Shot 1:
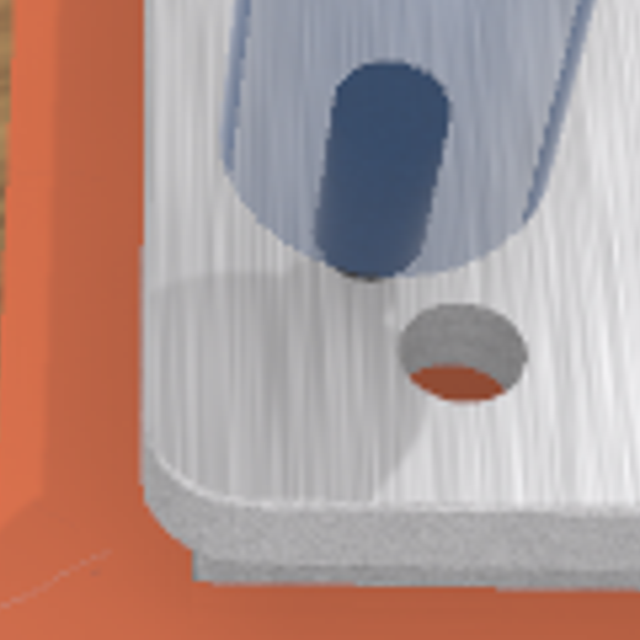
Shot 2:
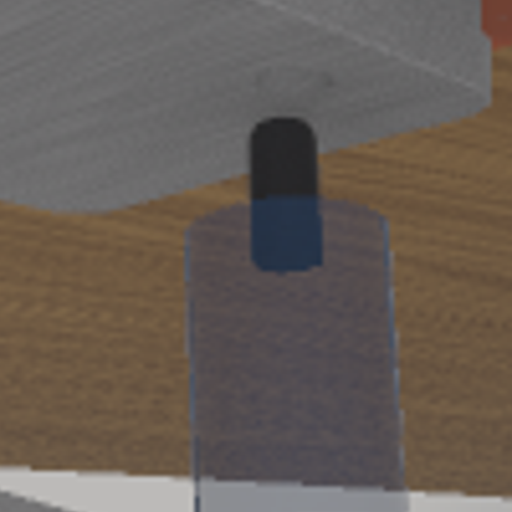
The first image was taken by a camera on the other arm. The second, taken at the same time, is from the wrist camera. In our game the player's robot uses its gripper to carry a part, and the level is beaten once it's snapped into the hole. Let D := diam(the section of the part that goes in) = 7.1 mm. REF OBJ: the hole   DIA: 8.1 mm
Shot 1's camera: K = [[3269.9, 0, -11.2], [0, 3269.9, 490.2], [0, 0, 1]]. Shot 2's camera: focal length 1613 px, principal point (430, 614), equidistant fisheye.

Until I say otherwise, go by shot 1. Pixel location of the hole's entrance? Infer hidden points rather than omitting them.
(462, 352)

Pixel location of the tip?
(366, 243)

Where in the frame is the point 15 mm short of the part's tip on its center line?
(393, 101)

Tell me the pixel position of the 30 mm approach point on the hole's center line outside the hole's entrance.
(516, 13)

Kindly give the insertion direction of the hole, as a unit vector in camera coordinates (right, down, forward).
[0.02, 0.59, 0.81]

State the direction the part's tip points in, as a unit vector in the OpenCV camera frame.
[0.00, 0.50, 0.87]

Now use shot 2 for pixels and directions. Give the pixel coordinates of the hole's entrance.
(292, 80)

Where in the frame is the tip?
(281, 128)

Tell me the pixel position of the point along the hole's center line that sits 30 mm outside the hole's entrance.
(287, 386)

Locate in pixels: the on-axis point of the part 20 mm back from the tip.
(290, 315)

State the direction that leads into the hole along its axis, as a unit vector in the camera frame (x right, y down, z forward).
[0.00, -1.00, 0.01]

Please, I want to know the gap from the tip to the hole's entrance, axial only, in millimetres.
2

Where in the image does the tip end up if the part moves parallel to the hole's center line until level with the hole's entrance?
(282, 110)

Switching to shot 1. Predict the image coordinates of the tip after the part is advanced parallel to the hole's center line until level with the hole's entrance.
(364, 263)

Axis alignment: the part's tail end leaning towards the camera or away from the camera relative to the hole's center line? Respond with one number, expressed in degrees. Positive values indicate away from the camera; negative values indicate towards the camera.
-6

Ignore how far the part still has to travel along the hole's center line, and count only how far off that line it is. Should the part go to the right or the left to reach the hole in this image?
The right

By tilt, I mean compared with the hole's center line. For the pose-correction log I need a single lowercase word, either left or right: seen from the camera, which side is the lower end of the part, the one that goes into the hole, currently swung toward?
left

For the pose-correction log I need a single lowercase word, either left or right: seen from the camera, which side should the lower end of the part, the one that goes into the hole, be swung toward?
right

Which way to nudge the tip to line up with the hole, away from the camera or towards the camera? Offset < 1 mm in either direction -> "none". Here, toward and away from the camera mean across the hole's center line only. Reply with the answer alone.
towards

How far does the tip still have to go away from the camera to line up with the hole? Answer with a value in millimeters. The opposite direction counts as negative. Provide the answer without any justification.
-6

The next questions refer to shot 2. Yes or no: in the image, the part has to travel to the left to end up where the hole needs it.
No
